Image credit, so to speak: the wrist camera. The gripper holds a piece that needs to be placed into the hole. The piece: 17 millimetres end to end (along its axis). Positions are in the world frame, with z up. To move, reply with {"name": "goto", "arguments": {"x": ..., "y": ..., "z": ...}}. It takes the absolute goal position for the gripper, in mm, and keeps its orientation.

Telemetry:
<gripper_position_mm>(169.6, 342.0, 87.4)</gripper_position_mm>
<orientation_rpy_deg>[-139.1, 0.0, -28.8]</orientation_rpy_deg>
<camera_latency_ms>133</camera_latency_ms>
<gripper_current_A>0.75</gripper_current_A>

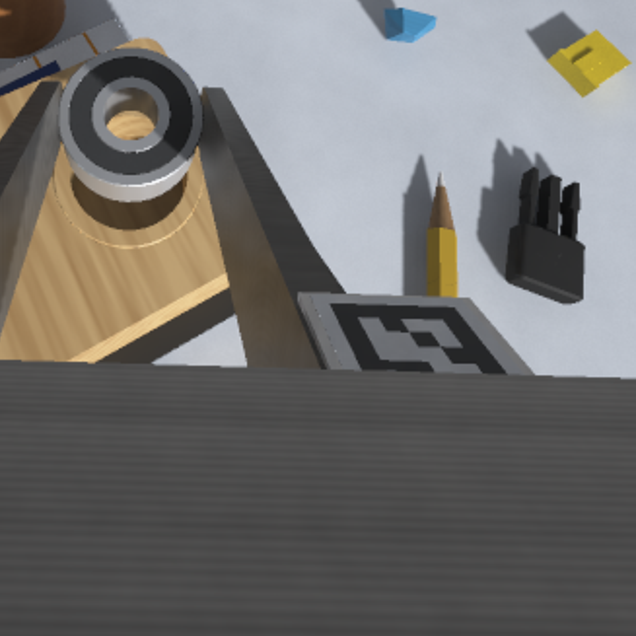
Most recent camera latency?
133 ms
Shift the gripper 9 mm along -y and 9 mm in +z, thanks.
{"name": "goto", "arguments": {"x": 169.6, "y": 333.0, "z": 96.4}}
